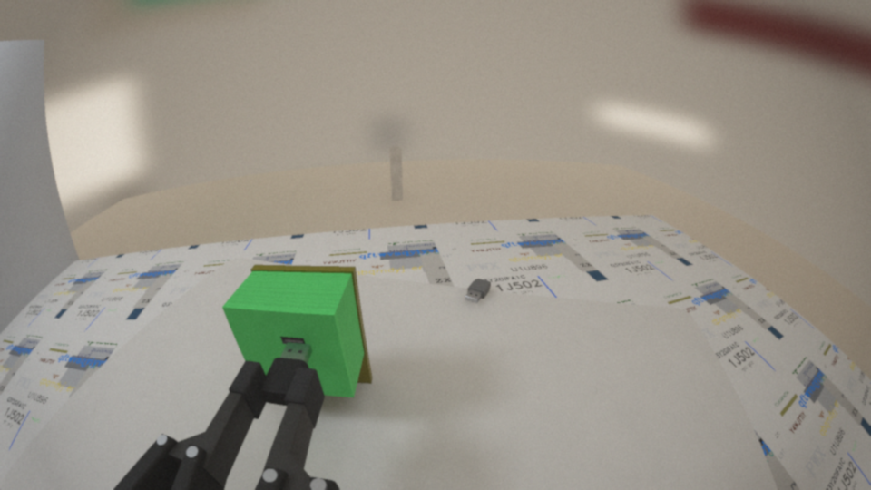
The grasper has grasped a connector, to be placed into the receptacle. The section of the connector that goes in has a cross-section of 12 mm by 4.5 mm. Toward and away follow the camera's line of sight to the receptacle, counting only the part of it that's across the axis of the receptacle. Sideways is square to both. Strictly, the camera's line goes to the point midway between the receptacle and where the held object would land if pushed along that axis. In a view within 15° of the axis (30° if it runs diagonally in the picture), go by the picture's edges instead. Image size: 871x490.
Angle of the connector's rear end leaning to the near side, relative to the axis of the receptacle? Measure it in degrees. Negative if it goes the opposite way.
1

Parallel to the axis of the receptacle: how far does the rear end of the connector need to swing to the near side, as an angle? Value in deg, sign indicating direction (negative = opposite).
-1

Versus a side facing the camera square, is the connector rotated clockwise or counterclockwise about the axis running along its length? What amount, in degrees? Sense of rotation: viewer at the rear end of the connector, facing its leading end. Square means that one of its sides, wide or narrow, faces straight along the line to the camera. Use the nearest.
31 degrees counterclockwise

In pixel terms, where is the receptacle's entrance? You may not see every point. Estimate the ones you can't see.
[292, 341]

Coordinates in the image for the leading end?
[299, 346]

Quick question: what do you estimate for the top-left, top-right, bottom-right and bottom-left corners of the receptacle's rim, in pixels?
[280, 336], [303, 338], [305, 345], [282, 343]

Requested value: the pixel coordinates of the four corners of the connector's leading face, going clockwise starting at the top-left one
[287, 342], [310, 343], [312, 351], [289, 349]

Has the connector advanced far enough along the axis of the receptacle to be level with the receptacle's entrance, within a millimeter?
no

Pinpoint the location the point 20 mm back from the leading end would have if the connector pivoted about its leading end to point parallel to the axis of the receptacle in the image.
[285, 378]

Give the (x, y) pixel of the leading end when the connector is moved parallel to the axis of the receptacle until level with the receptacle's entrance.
[302, 342]
